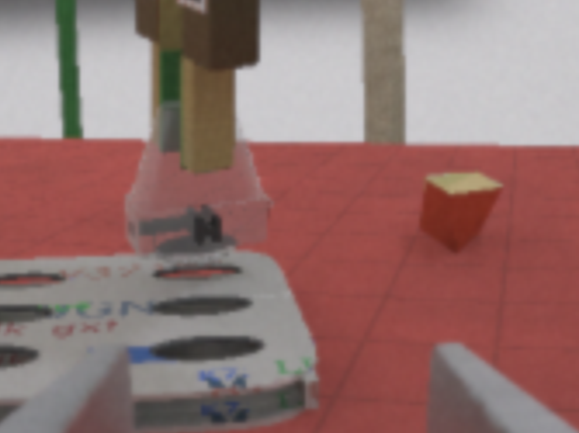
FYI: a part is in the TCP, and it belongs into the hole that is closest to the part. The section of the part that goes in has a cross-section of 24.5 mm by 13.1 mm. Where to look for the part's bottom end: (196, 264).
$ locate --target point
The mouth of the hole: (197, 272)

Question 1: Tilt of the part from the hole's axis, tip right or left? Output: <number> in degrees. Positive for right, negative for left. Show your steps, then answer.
Tip at (196, 264)
20 mm back along its center line: (196, 200)
If it were straight, that would be at (193, 197)
The difference has a component of 3.0 px right
At about 3.53 px/mm, that's 3.0 / 3.53 = 0.8 mm
Its upper end leans asin(0.8 / 20) = 2° that way, so its tip points left
Final answer: -2

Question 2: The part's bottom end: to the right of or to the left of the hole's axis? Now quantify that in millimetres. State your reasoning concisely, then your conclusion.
Tip at (196, 264), hole at (197, 272)
Gap along the axis ≈ 3.1 mm
Pushed straight in, it lands at (197, 274)
Its miss has a component of 0.1 px right
Scale that way ≈ 3.42 px/mm
Offset = 0.1 / 3.42 = 0.0 mm
Final answer: 0.0 mm

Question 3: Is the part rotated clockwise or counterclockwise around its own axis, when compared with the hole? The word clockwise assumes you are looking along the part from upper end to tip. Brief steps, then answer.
Across its tip, its midline runs from (177, 267) to (215, 261)
Matched to the hole, that would run from (176, 264) to (216, 264)
So it's rolled about 16° counterclockwise
Final answer: Counterclockwise
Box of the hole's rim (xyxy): [155, 265, 238, 279]
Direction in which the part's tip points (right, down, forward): [-0.03, 0.95, 0.30]
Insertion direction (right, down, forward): [0.03, 0.99, 0.14]
